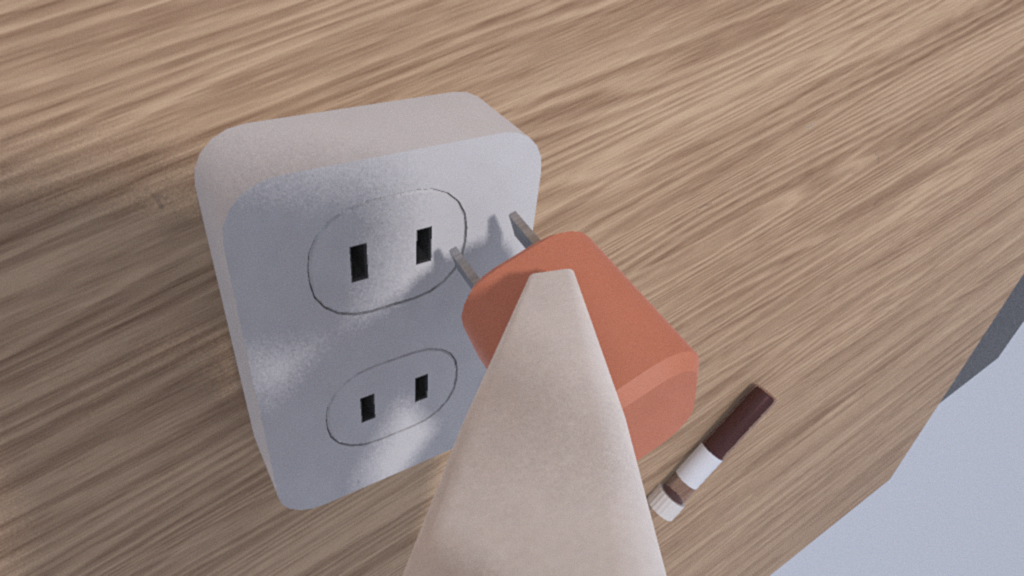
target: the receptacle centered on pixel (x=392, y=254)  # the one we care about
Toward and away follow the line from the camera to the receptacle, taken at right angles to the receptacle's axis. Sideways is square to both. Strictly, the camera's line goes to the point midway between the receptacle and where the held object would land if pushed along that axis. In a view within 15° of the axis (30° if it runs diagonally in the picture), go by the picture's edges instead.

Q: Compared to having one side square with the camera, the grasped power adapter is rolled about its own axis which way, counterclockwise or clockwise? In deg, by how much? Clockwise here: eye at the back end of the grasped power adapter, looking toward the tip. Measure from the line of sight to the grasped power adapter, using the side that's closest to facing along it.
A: 12° clockwise

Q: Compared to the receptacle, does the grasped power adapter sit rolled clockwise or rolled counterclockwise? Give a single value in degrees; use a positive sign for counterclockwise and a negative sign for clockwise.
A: +23

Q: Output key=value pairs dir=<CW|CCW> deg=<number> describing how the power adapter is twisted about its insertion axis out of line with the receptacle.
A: dir=CCW deg=23

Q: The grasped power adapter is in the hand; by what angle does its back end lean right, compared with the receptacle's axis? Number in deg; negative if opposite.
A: -4

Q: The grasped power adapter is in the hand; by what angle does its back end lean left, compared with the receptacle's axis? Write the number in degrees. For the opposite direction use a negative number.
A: +4

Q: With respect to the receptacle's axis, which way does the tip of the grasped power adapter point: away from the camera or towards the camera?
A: Towards

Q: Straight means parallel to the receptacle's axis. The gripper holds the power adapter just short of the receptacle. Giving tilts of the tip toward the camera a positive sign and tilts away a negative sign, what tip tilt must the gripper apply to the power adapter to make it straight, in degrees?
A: -5°
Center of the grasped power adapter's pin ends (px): (485, 239)
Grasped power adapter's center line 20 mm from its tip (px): (543, 313)
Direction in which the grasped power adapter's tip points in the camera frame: [-0.51, -0.66, 0.55]
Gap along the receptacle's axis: 6 mm
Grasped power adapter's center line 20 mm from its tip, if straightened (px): (545, 303)
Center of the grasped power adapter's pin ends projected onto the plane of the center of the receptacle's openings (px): (469, 222)
